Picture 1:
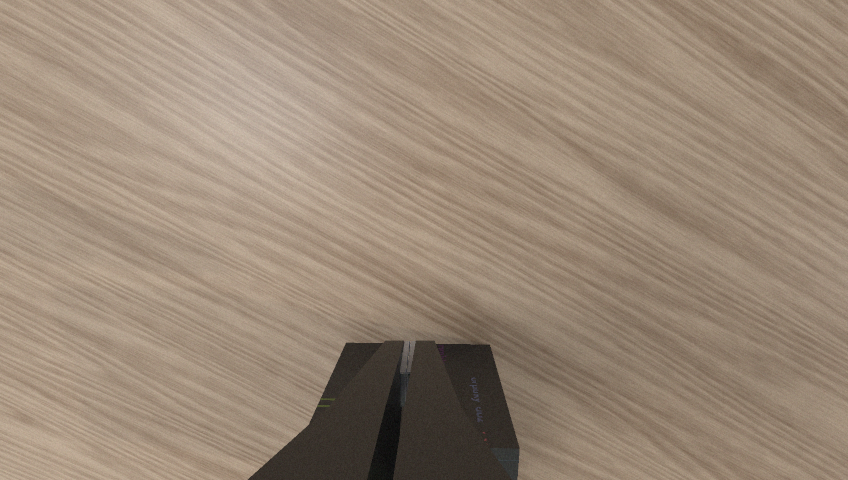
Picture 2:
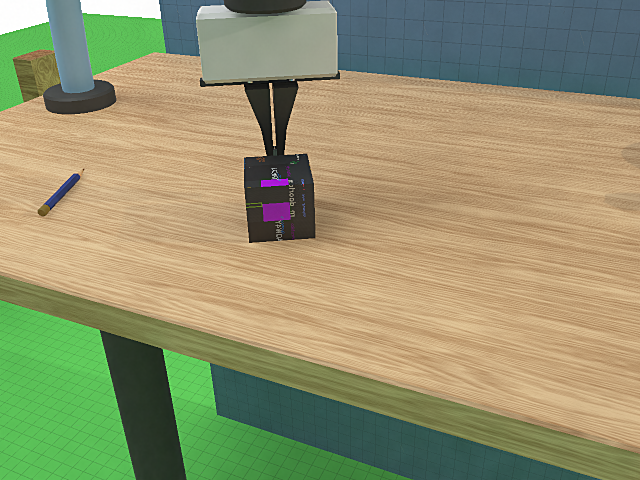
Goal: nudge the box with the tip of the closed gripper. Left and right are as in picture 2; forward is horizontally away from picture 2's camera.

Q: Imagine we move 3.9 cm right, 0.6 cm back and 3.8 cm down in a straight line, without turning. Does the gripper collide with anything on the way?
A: Yes.
